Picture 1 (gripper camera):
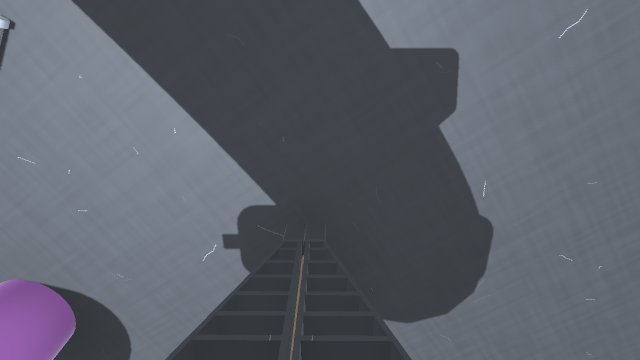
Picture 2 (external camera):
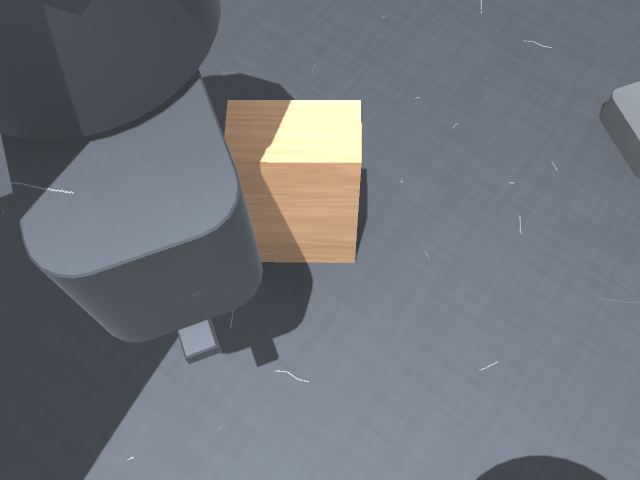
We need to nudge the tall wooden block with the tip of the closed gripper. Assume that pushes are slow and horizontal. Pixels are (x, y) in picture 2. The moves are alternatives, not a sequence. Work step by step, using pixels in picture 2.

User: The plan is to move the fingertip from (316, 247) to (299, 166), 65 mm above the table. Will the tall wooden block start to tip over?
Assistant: Center of mass: (299, 191)
The push is 65 mm up, and the edge of the base is 12 mm past the center of mass.
Tipping takes table friction over about 0.2, and most tables have more.
Answer: Yes.

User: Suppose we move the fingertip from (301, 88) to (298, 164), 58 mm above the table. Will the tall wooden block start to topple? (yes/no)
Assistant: Center of mass: (299, 191)
The push is 58 mm up, and the edge of the base is 12 mm past the center of mass.
Tipping takes table friction over about 0.2, and most tables have more.
Answer: yes
